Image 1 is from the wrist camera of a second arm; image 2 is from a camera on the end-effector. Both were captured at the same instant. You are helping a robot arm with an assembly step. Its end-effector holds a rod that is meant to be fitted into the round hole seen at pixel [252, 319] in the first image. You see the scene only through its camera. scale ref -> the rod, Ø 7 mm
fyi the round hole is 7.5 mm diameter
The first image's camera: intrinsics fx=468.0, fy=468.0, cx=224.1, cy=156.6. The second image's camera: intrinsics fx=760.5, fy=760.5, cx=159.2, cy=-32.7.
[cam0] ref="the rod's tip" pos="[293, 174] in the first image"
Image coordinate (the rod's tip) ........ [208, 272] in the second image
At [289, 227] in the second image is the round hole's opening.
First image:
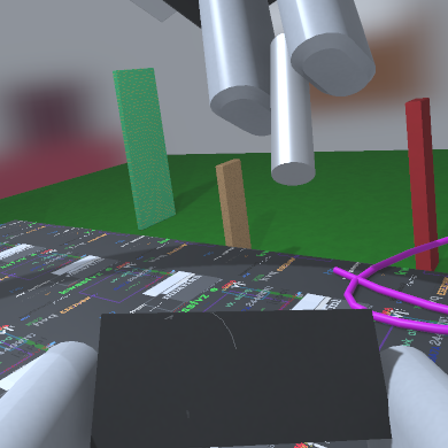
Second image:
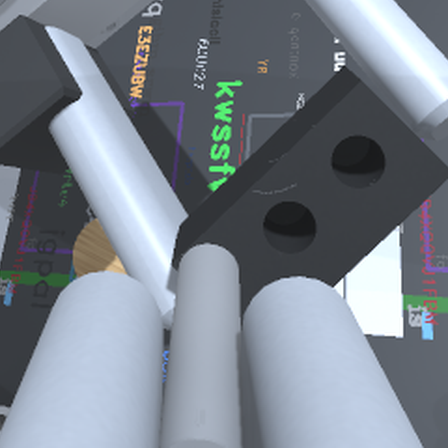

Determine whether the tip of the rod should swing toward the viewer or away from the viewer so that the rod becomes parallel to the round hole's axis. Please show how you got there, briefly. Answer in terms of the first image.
Tip at [293, 174]
20 mm back along its center line: [289, 82]
If it were straight, that would be at [281, 74]
The difference has a component of 7.9 px away from the viewer
At about 3.37 px/mm, that's 7.9 / 3.37 = 2.3 mm
Its back end leans asin(2.3 / 20) = 7° that way, so its tip points toward the viewer
So: Away
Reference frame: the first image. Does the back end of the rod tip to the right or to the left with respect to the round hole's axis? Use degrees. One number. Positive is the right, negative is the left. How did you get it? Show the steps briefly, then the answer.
Tip at [293, 174]
20 mm back along its center line: [289, 82]
If it were straight, that would be at [281, 74]
The difference has a component of 8.3 px to the right
At about 5.54 px/mm, that's 8.3 / 5.54 = 1.5 mm
Its back end leans asin(1.5 / 20) = 4° that way, so its tip points to the left
So: 4
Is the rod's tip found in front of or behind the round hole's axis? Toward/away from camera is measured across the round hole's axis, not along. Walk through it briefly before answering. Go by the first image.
The first image: tip at [293, 174], round hole at [252, 319]
The second image: tip at [208, 272], round hole at [289, 227]
Let g be the gap along the axis, d the offset away from the first image's camera, and s the offset to the right in the first image
s ≈ 8.3 mm
In the first image it looks 21.7 mm out along the axis: 0.99 g - 0.16 d + 0.01 s = 21.7
In the second image it looks 3.0 mm out along the axis: 0.33 g + 0.89 d + 0.31 s = 3.0
Solving: g = 20.7 mm, d = -7.2 mm
So: In front
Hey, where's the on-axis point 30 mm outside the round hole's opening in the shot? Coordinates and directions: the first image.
[242, 150]
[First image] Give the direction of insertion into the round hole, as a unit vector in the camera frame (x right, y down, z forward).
[0.04, 0.88, -0.47]
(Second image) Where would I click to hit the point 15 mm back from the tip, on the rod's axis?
[204, 356]
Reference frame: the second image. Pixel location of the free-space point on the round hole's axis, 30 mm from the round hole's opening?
[313, 329]
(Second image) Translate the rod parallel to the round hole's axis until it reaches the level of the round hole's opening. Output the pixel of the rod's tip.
[212, 213]
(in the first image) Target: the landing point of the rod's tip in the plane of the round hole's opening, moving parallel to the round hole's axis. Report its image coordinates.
[308, 308]
